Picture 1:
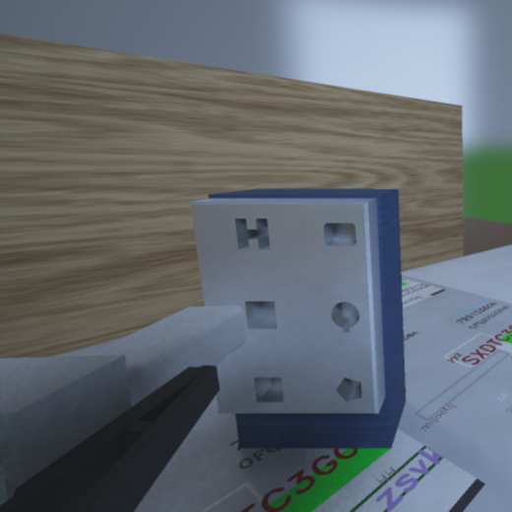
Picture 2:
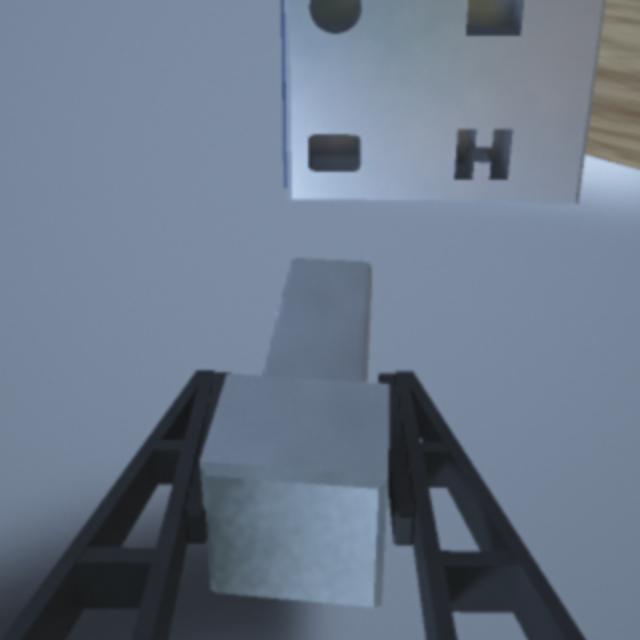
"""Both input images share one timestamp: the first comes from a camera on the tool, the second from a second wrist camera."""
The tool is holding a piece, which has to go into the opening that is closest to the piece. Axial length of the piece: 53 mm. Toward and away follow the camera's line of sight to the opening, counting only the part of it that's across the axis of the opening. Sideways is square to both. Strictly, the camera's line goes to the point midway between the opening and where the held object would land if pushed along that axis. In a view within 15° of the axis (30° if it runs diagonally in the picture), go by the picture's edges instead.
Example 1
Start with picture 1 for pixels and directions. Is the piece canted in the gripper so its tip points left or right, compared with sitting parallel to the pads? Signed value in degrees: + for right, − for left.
-5
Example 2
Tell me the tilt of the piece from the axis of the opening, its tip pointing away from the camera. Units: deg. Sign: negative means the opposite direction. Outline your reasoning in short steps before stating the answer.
If it were straight, the piece would be seen about 42° from end-on
It's seen about 37° from end-on
Its rear end leans 42 - 37 = 5° toward the camera, so its tip points away from the camera
Answer: 5
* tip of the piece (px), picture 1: (216, 325)
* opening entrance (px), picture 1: (340, 234)
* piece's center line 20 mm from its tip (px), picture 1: (153, 363)
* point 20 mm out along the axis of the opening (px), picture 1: (323, 243)
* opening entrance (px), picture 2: (334, 153)
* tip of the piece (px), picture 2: (330, 284)
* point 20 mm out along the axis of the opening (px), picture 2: (333, 179)
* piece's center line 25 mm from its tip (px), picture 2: (317, 378)
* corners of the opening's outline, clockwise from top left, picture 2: (307, 134), (361, 134), (360, 172), (307, 171)
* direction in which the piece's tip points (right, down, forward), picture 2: [0.10, -0.39, 0.91]
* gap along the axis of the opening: 87.3 mm
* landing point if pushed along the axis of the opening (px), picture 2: (334, 130)
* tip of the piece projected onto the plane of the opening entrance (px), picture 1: (341, 248)
